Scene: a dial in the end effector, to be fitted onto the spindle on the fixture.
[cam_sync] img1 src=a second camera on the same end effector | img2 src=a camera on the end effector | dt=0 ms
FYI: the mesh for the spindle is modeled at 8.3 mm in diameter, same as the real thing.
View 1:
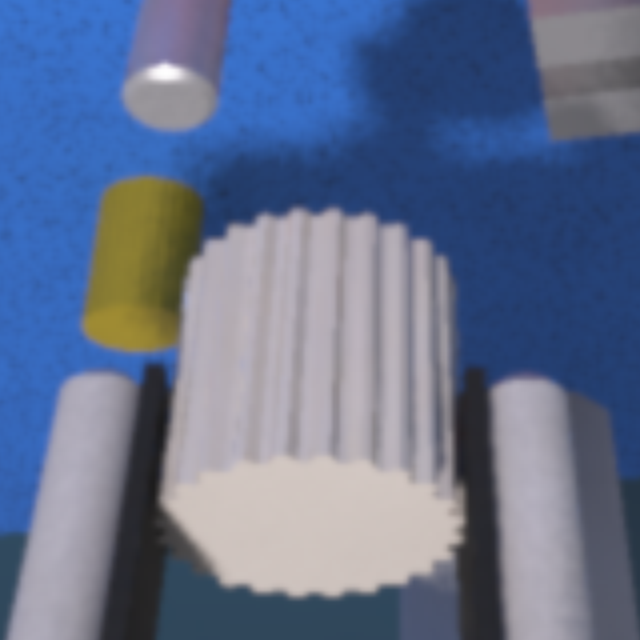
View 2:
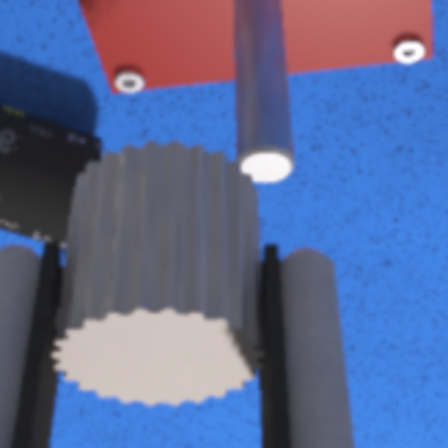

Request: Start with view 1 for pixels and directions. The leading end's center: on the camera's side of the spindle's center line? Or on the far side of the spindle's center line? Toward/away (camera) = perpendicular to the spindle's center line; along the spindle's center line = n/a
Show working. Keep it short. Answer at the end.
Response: View 1: leading end at x=321, y=289, spindle at x=169, y=105
View 2: leading end at x=166, y=195, spindle at x=266, y=168
Let g be the gap along the axis, d the offset away from view 1's camera, and s the offset to the right in view 1
s ≈ 14.7 mm
In view 1 it looks 13.4 mm out along the axis: 0.77 g + 0.63 d - 0.05 s = 13.4
In view 2 it looks 2.8 mm out along the axis: 0.83 g - 0.54 d - 0.11 s = 2.8
Solving: g = 11.1 mm, d = 8.9 mm
=> Far side
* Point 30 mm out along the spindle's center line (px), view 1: x=109, y=447
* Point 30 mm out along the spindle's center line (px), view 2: x=277, y=394
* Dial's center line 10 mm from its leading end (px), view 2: x=162, y=272
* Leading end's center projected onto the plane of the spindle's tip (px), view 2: x=170, y=121
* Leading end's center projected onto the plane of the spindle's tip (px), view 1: x=326, y=182
